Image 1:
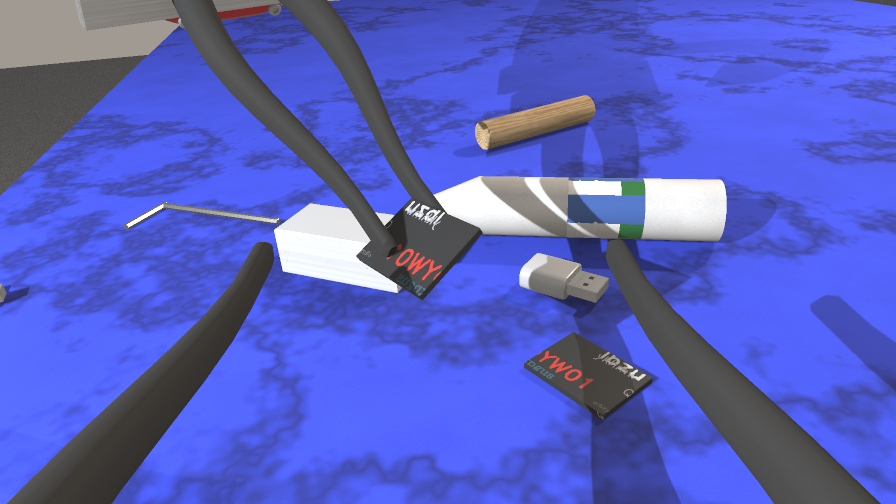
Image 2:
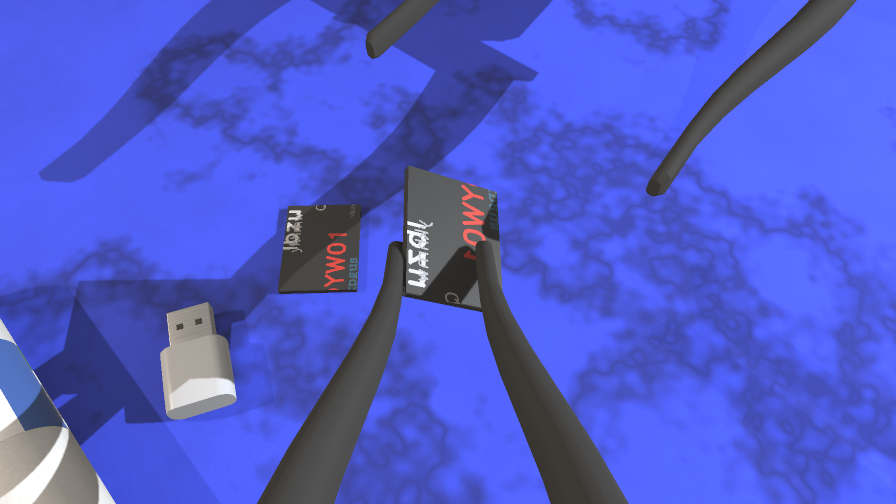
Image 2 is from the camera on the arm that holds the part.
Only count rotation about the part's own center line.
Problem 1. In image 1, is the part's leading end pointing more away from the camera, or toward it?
toward
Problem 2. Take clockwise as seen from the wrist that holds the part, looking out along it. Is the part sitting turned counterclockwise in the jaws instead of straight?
no
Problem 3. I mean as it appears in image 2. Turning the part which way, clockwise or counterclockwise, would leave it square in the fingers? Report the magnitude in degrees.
28° counterclockwise
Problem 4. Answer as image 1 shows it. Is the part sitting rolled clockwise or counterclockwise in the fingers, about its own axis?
counterclockwise
